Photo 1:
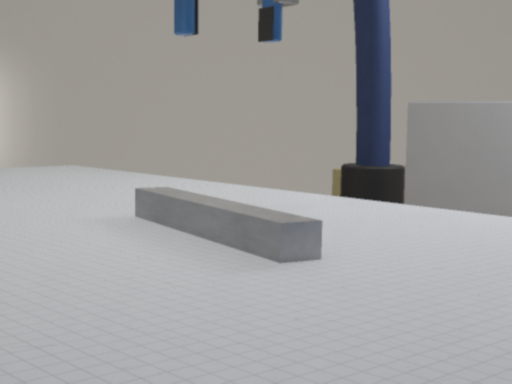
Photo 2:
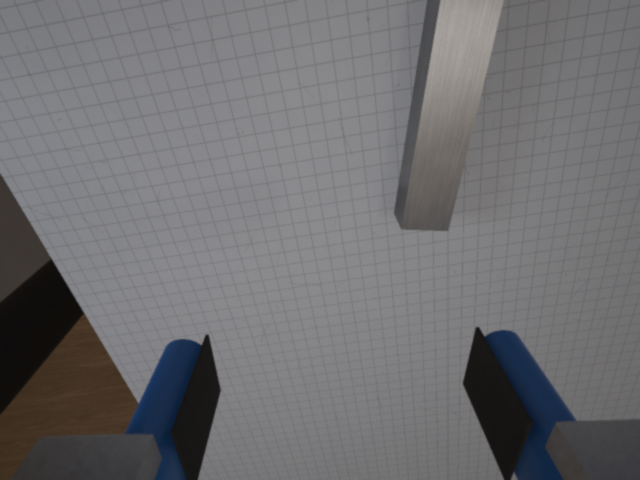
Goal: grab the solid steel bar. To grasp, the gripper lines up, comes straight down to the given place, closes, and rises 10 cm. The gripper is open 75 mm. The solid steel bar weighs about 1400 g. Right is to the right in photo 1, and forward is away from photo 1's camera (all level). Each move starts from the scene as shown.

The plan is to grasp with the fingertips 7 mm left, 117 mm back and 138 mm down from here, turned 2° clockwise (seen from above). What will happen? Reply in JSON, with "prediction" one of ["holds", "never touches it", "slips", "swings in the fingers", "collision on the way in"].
{"prediction": "holds"}

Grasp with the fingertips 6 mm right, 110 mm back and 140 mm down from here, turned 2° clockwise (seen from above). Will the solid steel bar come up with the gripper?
Yes.

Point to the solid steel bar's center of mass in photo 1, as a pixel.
(213, 218)
